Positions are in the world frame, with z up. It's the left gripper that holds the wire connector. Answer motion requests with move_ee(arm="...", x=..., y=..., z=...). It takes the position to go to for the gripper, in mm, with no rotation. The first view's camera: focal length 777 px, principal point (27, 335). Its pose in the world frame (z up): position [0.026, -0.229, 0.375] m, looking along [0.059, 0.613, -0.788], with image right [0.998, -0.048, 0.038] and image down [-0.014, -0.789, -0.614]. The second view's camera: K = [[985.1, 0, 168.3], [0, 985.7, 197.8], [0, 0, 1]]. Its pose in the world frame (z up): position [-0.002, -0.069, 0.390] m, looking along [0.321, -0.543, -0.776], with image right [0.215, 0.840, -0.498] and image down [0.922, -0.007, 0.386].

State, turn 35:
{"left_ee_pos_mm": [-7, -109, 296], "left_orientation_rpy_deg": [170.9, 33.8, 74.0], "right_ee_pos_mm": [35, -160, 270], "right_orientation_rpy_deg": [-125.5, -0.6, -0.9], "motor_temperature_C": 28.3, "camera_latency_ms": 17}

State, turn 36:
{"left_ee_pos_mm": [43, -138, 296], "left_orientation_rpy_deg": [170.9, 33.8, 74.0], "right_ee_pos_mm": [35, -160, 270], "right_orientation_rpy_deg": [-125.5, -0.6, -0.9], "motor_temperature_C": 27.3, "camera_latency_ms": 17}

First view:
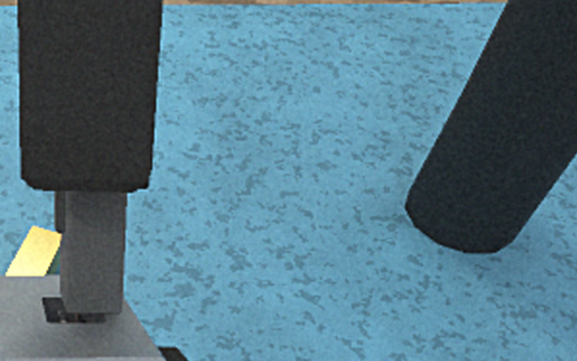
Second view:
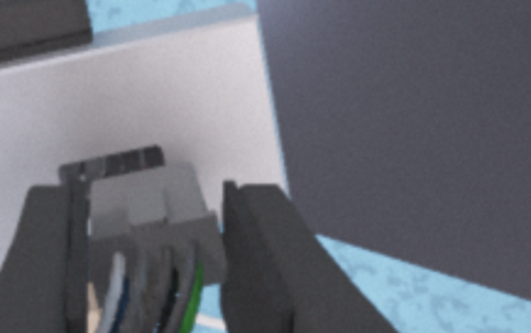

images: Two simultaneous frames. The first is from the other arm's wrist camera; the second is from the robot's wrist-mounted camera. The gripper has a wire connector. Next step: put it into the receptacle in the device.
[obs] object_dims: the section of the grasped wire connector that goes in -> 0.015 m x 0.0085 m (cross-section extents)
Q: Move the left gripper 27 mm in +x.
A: move_ee(arm="left", x=70, y=-138, z=296)
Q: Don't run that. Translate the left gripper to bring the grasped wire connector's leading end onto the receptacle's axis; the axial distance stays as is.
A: move_ee(arm="left", x=40, y=-141, z=298)
